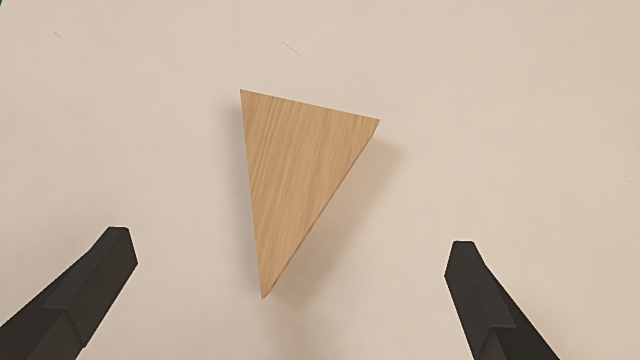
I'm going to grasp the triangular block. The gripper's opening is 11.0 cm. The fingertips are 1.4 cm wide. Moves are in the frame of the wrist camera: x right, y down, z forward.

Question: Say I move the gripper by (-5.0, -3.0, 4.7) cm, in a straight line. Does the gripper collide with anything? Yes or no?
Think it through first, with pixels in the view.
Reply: Path of the gripper's tip: (290, 252) to (192, 170)
Height above the table: 6.8 cm to 2.7 cm
After 6.5 cm, a finger hits the triangular block at (328, 198).
Answer: Yes

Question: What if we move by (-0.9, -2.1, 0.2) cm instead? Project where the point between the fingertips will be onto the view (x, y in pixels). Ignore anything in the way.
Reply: (264, 191)

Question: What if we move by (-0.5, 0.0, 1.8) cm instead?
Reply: (282, 243)

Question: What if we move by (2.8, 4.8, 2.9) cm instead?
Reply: (362, 351)

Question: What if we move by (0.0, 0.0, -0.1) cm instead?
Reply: (290, 252)
